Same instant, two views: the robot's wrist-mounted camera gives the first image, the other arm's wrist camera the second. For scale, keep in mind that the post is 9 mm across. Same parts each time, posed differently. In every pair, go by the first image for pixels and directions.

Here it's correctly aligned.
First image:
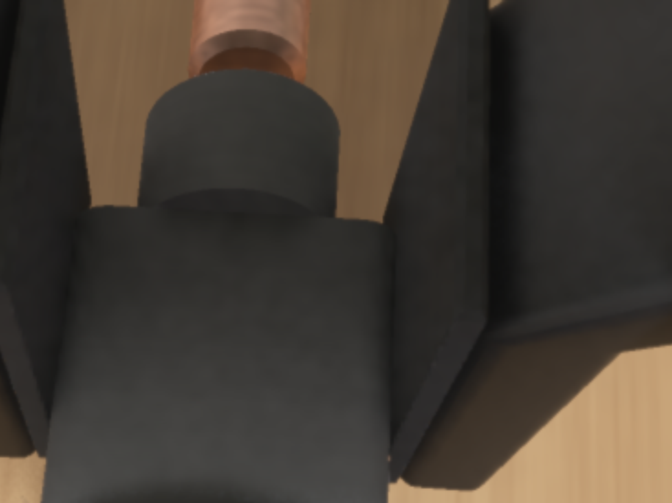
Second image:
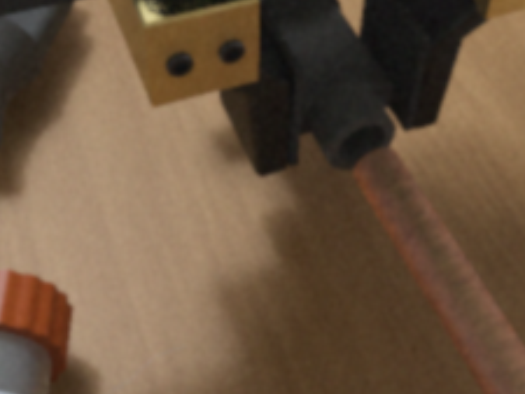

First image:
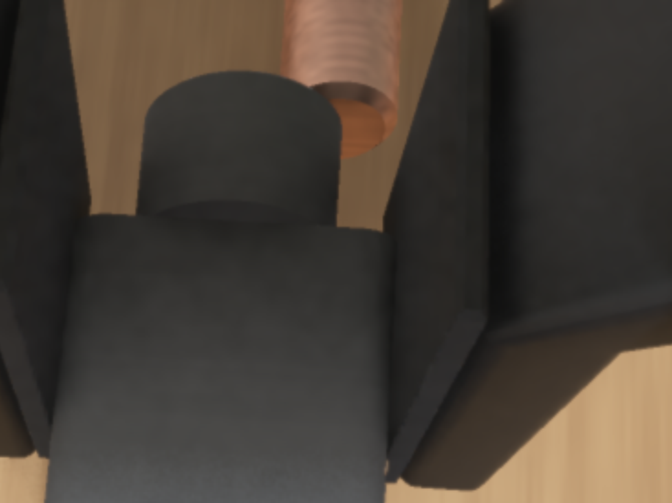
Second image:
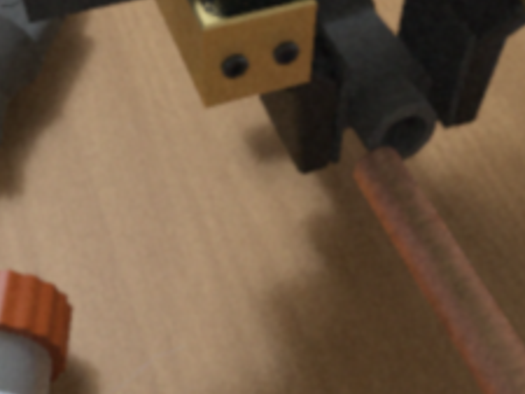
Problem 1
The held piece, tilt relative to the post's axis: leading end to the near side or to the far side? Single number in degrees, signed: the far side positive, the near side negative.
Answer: -4

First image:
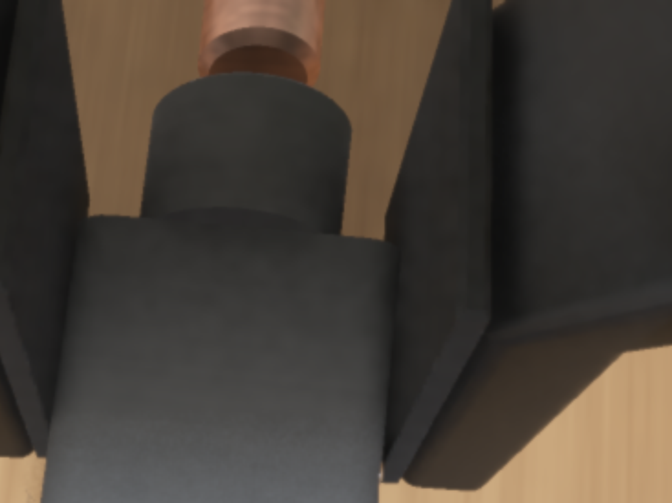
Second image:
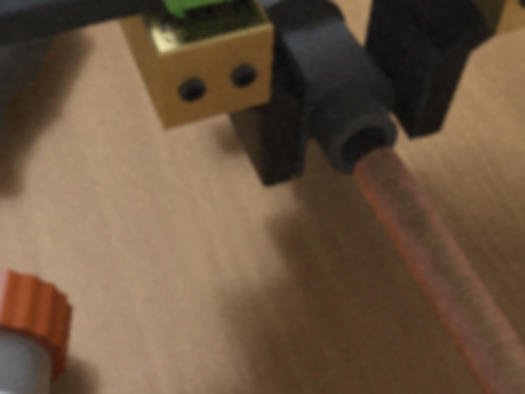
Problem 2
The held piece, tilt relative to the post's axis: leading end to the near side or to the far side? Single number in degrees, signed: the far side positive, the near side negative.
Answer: -5

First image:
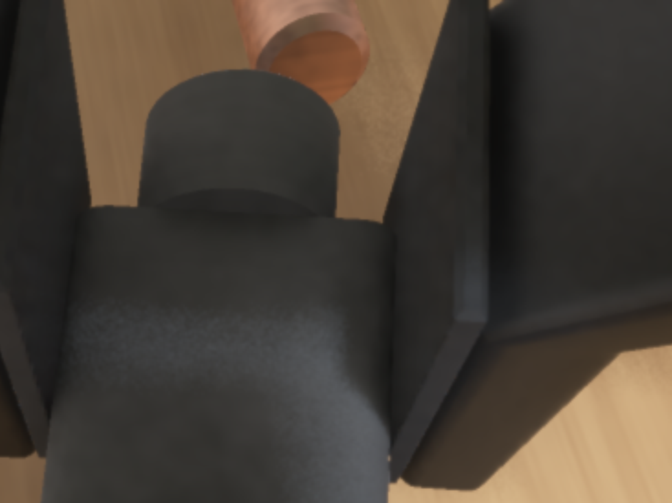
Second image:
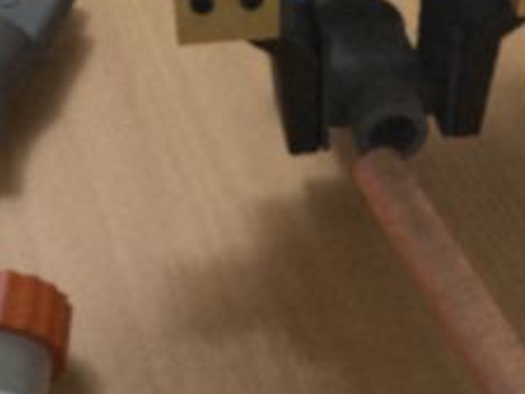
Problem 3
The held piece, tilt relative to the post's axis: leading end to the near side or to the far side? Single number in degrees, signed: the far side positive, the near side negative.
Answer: -6

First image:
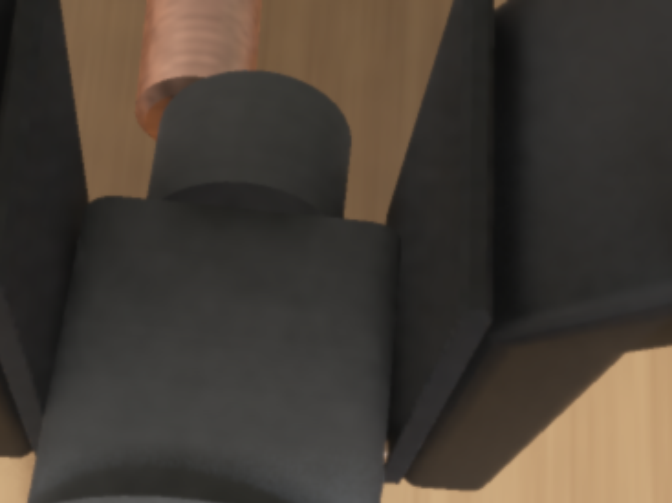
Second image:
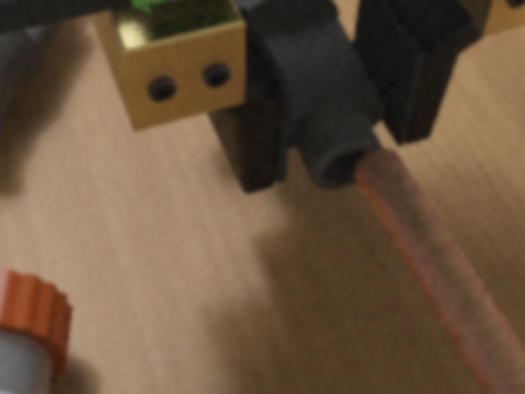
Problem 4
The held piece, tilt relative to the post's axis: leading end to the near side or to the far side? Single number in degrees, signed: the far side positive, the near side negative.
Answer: 5
